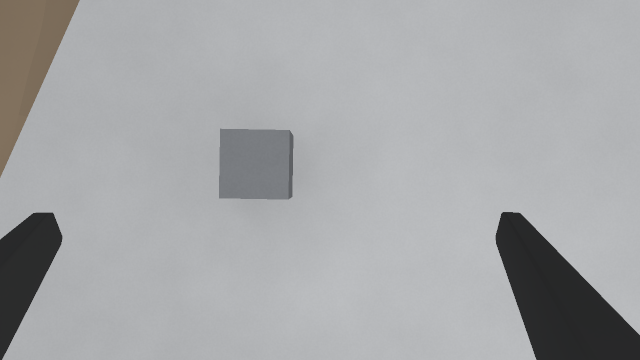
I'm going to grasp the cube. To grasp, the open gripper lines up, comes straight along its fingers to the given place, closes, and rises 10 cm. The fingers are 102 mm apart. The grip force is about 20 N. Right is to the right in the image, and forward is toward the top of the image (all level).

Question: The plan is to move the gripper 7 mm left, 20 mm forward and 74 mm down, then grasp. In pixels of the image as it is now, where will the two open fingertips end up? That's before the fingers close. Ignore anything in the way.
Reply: (139, 153) and (410, 153)

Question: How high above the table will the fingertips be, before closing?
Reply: 8 mm

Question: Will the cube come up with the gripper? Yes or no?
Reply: Yes
